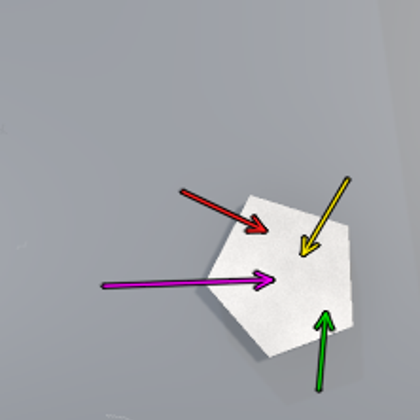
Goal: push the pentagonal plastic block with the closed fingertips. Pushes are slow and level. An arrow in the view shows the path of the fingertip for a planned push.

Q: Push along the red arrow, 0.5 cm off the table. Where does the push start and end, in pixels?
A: From (182, 191) to (264, 230)

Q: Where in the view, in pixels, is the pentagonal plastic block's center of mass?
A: (287, 279)

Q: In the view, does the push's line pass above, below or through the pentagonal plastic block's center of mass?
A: Above it

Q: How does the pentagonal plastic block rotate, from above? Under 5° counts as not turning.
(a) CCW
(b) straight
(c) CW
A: c
